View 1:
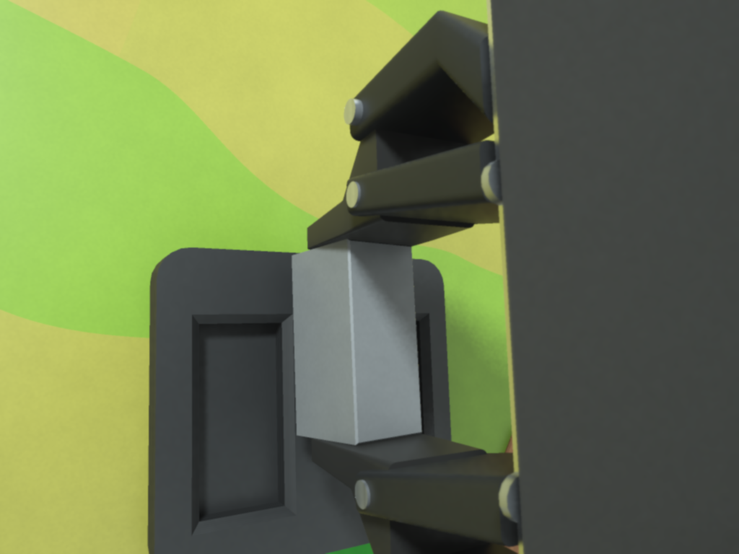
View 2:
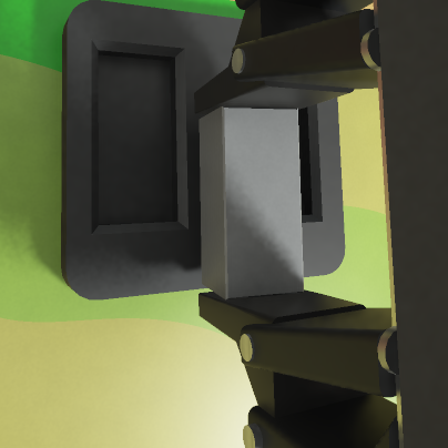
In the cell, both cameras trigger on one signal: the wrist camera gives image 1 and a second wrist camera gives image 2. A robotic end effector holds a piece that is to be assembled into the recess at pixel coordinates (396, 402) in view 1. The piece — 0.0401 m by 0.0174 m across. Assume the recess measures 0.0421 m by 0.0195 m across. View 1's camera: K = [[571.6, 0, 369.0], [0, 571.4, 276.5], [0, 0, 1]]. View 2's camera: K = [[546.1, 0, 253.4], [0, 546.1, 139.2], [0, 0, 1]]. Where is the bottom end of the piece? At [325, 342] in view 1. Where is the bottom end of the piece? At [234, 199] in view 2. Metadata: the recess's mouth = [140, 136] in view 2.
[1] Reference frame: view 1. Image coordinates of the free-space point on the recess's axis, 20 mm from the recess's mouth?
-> [443, 409]
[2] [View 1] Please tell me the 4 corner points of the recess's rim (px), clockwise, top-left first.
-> [360, 321], [423, 320], [430, 481], [366, 493]
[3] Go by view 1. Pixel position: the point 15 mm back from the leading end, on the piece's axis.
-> [364, 339]
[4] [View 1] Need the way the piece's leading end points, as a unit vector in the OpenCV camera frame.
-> [-0.62, 0.13, 0.77]
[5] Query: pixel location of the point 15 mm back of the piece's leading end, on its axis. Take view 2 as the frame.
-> [253, 199]
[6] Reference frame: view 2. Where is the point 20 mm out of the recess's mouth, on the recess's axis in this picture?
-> [166, 124]
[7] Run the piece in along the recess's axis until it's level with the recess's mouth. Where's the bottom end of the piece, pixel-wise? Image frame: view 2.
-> [226, 199]
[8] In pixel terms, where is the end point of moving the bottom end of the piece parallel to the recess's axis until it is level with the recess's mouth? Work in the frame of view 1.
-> [316, 342]
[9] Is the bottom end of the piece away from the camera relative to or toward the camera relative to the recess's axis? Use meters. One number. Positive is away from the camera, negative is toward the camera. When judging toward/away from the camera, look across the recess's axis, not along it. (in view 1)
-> -0.0239
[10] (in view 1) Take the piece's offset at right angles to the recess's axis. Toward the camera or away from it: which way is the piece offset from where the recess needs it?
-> Toward
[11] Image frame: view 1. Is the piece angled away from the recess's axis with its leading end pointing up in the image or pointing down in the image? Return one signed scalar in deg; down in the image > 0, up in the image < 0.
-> 2.2
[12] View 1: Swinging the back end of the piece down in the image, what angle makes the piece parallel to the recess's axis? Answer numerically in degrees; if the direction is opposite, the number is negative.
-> 2.2
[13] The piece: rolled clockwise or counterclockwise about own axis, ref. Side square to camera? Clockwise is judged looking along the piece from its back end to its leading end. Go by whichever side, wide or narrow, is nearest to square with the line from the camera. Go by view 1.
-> Clockwise
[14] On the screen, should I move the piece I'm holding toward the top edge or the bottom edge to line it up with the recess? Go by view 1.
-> bottom
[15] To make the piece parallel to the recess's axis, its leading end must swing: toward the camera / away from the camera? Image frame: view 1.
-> Away
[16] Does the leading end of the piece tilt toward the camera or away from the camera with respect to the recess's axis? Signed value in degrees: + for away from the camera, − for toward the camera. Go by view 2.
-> 8.4
